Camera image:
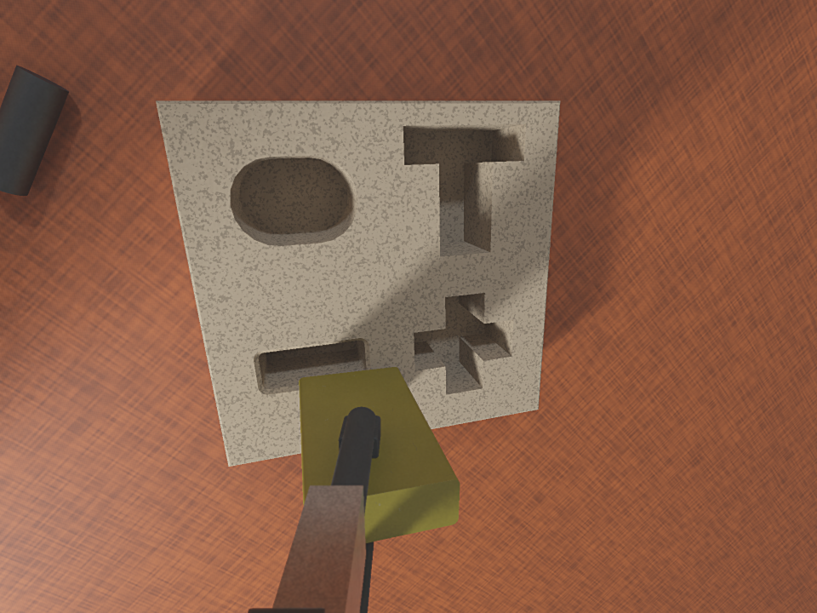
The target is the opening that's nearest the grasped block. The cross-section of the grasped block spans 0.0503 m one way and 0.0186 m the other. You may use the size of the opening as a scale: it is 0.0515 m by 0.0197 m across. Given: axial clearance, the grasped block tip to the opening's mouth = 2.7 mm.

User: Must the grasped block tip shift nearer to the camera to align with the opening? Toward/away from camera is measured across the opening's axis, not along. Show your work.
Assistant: Tip at (350, 388), opening at (314, 366)
Gap along the axis ≈ 2.7 mm
Pushed straight in, it lands at (350, 386)
Its miss has a component of 27.2 px further from the camera
Scale that way ≈ 1.78 px/mm
Offset = 27.2 / 1.78 = 15.3 mm
=> yes

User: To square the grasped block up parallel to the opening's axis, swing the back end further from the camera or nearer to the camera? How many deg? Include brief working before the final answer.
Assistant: Tip at (350, 388)
50 mm back along its center line: (366, 447)
If it were straight, that would be at (366, 447)
The difference has a component of 0.0 px further from the camera
At about 2.1 px/mm, that's 0.0 / 2.1 = 0.0 mm
Its back end leans asin(0.0 / 50) = 0° that way
=> 0°

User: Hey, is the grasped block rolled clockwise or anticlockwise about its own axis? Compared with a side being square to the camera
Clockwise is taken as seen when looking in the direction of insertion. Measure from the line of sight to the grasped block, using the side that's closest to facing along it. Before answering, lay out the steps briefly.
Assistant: Across its tip, its midline runs from (299, 394) to (399, 382)
Square to the camera, that would run from (301, 403) to (398, 374)
So it's rolled about 11° clockwise
=> clockwise

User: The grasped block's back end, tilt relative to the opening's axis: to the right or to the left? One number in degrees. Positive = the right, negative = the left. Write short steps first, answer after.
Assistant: Tip at (350, 388)
50 mm back along its center line: (366, 447)
If it were straight, that would be at (366, 447)
The difference has a component of 0.0 px to the left
At about 2.53 px/mm, that's 0.0 / 2.53 = 0.0 mm
Its back end leans asin(0.0 / 50) = 0° that way
=> 0

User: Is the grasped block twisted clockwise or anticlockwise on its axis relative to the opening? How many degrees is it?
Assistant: 2° clockwise

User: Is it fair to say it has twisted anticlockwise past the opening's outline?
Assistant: No
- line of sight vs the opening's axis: 25°
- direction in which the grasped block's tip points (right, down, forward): [-0.25, -0.30, 0.92]
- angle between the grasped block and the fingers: 15°
